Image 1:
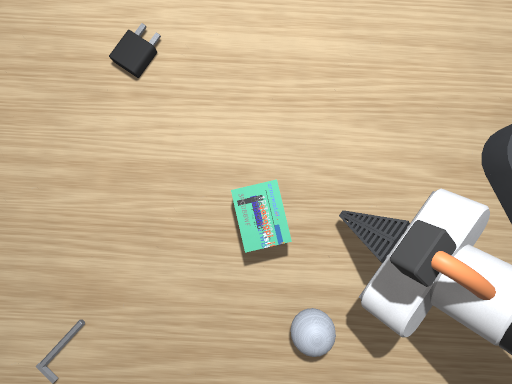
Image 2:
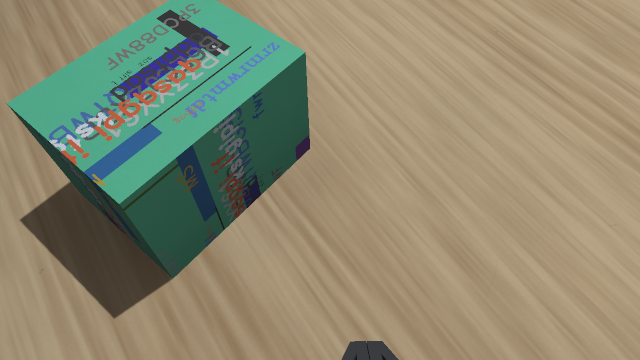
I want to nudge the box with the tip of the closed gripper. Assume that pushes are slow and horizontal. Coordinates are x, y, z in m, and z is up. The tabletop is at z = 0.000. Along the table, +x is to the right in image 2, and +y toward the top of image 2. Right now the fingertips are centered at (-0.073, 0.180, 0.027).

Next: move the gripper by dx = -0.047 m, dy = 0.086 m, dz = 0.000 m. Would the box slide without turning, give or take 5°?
No
